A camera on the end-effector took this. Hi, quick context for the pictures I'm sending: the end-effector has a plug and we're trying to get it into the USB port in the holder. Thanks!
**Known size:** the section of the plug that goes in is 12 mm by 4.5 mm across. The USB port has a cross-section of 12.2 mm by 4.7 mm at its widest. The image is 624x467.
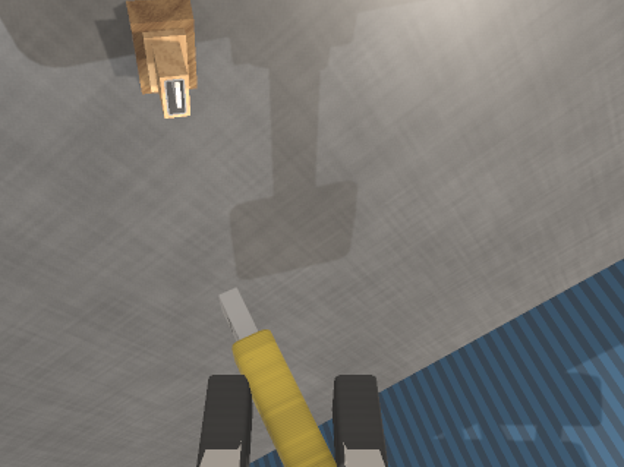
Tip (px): (229, 299)
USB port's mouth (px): (175, 97)
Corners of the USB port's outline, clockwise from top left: (165, 81), (182, 79), (185, 112), (169, 114)
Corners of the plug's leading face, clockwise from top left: (217, 294), (236, 286), (239, 304), (222, 312)
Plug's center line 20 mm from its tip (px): (266, 376)
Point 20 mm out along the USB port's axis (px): (189, 151)
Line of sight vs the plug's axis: 70°
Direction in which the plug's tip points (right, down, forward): [-0.44, -0.86, 0.25]
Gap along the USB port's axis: 71 mm
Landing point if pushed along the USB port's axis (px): (173, 72)
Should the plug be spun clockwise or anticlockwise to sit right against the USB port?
clockwise
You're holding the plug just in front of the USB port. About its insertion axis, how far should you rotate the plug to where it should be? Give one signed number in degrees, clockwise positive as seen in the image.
+6°
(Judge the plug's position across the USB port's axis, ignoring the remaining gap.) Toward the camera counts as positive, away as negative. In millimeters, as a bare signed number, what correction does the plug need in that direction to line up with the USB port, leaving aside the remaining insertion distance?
-9
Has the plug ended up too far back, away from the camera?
No
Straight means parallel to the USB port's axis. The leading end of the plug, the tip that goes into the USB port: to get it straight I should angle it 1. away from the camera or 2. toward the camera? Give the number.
1
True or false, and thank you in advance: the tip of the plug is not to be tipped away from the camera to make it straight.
False
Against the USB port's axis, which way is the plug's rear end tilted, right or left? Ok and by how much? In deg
11° right
